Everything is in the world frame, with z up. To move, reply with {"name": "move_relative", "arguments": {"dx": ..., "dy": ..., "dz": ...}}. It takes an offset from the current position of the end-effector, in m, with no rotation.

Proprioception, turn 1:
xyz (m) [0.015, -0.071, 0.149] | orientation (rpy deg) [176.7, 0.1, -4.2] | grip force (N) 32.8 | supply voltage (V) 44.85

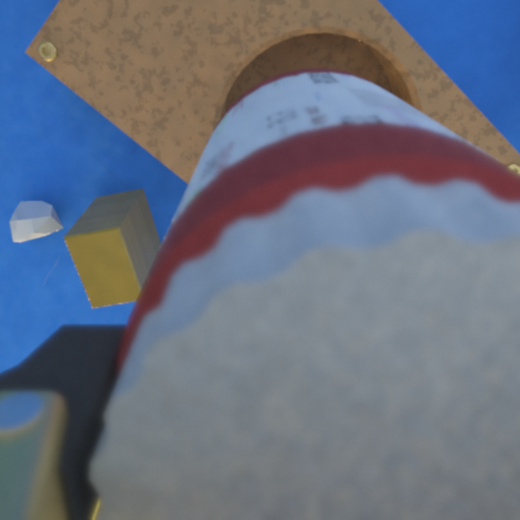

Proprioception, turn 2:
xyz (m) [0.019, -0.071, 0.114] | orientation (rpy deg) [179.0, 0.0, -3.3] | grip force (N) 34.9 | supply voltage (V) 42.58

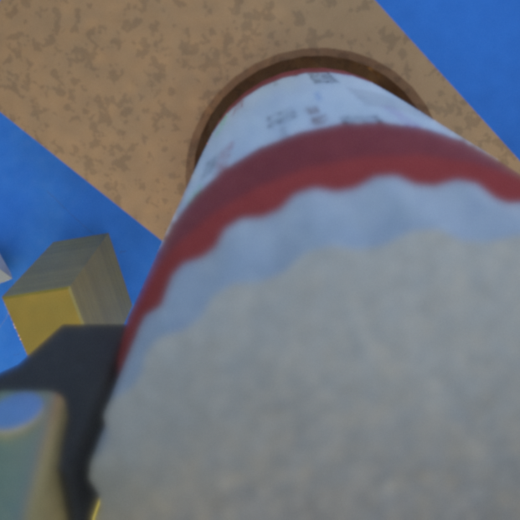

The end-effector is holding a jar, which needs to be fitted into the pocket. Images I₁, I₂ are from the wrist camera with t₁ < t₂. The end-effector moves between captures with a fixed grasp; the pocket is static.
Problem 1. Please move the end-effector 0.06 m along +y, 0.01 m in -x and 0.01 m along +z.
{"name": "move_relative", "arguments": {"dx": -0.010, "dy": 0.060, "dz": 0.010}}
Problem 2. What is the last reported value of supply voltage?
42.58 V
